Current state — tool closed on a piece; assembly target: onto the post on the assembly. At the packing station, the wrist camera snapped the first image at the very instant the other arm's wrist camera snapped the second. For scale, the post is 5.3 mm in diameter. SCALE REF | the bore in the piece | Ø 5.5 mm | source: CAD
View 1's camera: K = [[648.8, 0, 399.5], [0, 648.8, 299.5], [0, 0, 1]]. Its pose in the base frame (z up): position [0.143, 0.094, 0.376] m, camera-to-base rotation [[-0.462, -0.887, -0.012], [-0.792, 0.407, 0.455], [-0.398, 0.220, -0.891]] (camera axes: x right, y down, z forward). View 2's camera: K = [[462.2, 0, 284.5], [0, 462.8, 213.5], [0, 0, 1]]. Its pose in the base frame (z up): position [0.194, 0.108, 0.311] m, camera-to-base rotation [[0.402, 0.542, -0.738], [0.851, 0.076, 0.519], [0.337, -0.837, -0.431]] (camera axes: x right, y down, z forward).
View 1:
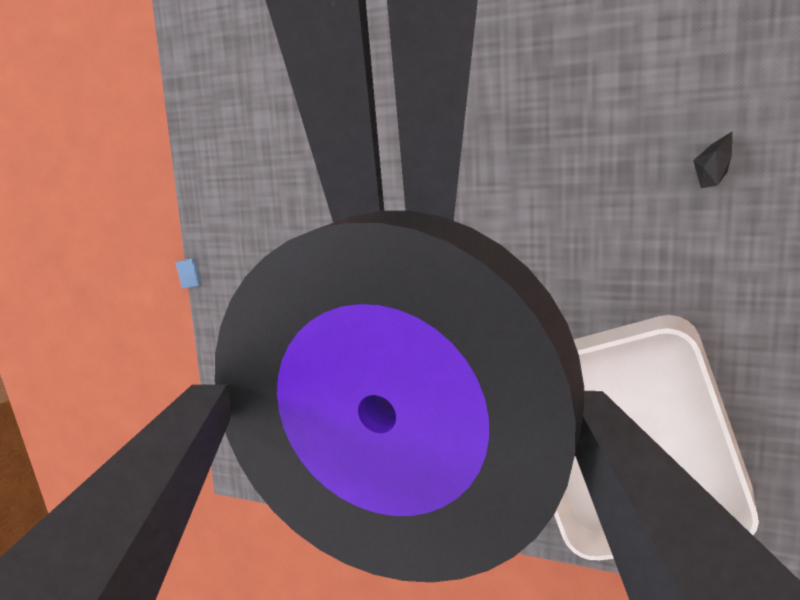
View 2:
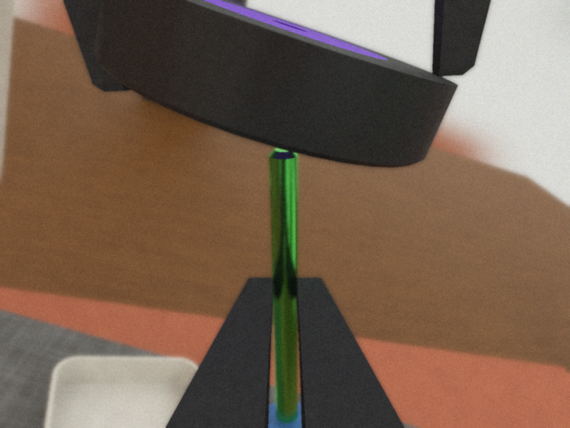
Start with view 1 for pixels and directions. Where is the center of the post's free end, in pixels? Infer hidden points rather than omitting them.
(399, 404)
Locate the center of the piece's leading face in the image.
(406, 382)
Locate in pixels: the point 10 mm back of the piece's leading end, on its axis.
(380, 410)
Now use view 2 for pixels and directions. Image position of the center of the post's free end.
(283, 149)
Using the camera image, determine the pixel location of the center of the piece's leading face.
(268, 100)
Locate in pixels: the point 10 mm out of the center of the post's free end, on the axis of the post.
(282, 92)
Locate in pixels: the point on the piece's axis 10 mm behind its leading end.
(287, 34)
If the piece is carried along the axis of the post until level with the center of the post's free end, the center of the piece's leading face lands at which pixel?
(270, 163)
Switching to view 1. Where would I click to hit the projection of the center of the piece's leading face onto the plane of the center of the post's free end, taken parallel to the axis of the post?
(408, 357)
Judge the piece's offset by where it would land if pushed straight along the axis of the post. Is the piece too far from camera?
No
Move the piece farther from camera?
Yes
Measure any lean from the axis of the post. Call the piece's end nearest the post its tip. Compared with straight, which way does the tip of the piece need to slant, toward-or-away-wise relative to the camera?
Away from the camera
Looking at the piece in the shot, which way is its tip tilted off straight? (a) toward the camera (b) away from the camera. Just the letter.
a
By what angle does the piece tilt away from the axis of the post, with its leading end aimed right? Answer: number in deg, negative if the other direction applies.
17.9
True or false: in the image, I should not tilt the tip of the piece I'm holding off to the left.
False
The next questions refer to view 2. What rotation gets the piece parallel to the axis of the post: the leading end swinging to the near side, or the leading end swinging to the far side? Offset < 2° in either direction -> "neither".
neither
